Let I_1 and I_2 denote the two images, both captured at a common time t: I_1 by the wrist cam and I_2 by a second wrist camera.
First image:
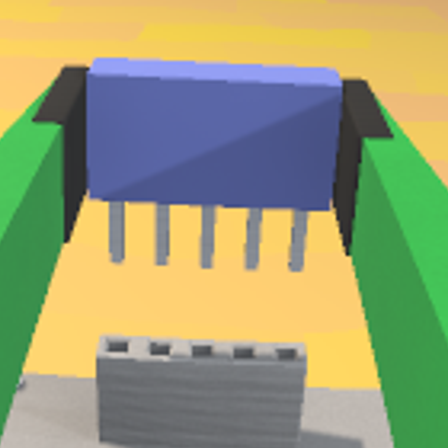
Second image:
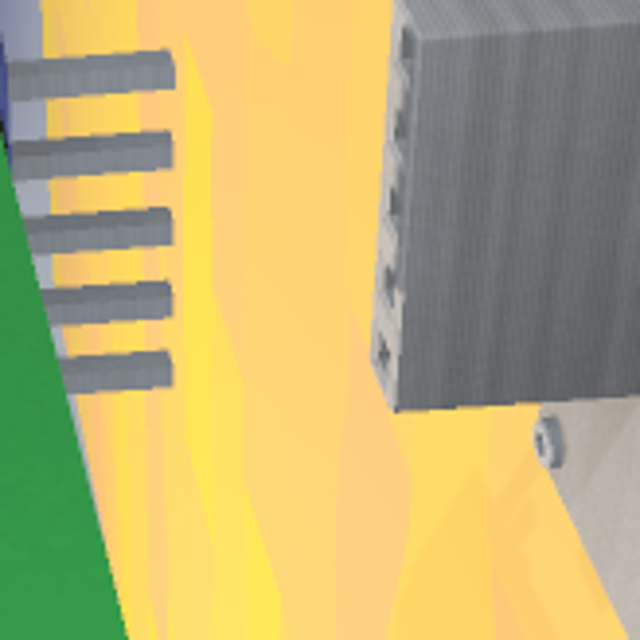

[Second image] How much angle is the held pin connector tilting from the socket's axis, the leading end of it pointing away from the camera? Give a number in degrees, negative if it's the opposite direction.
0
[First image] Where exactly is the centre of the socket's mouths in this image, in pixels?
(202, 349)
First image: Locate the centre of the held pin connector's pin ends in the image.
(206, 264)
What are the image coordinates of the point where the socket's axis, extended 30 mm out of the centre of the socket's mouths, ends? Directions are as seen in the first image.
(208, 208)
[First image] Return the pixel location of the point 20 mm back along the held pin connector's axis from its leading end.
(211, 162)
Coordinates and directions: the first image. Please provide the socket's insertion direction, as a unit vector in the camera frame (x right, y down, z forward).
[-0.05, 0.95, 0.30]
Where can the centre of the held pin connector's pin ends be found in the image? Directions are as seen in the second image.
(171, 225)
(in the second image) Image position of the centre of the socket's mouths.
(390, 211)
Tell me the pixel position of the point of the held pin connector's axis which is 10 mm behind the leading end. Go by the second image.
(54, 234)
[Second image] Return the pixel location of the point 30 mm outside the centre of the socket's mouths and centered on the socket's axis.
(38, 237)
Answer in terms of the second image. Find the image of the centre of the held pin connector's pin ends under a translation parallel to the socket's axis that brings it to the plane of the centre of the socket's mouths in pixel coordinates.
(390, 209)
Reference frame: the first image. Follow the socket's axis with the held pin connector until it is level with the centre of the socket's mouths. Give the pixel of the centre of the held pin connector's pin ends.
(202, 348)
